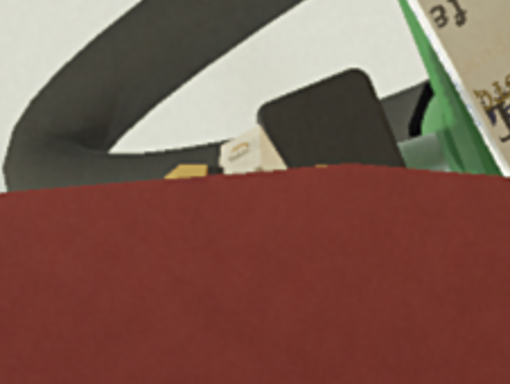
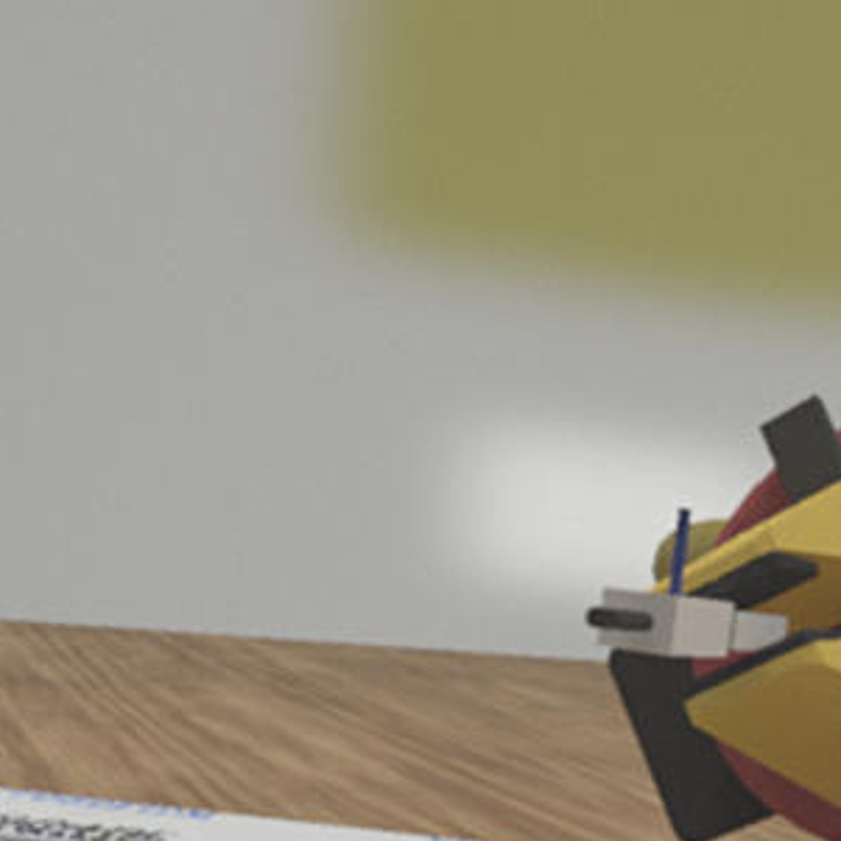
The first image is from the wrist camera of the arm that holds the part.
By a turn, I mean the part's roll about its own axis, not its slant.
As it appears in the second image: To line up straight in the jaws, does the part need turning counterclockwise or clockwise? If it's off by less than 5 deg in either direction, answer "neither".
counterclockwise
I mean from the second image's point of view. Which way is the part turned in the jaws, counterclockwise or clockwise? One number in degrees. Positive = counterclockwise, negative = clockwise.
-31
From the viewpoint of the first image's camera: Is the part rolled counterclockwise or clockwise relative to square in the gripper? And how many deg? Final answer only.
counterclockwise, 31 deg
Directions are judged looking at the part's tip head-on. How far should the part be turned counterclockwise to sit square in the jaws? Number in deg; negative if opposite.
31
